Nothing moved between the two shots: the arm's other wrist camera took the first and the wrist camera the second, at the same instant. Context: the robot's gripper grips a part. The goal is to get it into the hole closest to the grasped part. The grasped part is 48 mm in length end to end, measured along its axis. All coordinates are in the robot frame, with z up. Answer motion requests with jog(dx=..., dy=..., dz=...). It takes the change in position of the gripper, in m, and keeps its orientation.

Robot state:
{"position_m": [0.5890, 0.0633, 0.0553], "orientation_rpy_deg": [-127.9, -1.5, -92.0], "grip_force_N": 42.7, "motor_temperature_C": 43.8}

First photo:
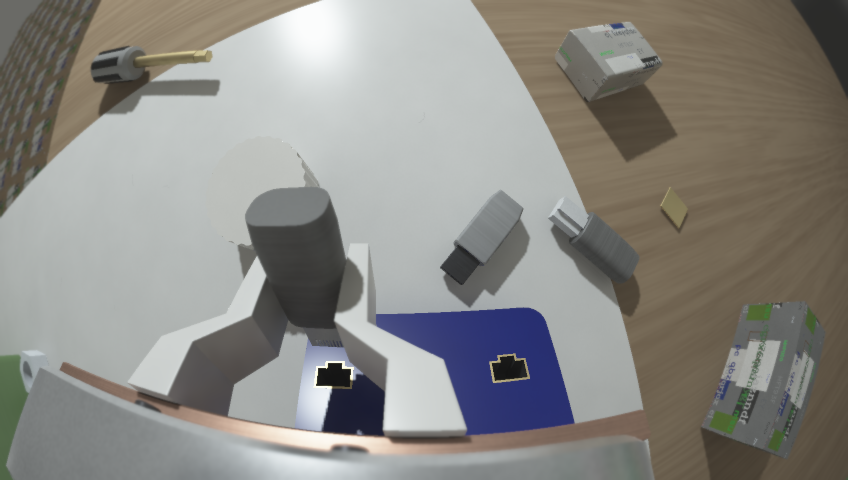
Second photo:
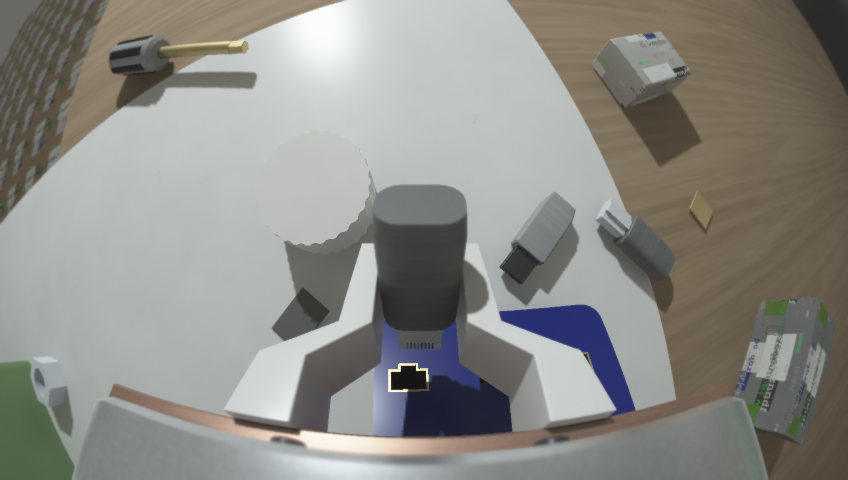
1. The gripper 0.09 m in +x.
jog(dx=0.0900, dy=0.0000, dz=0.0000)
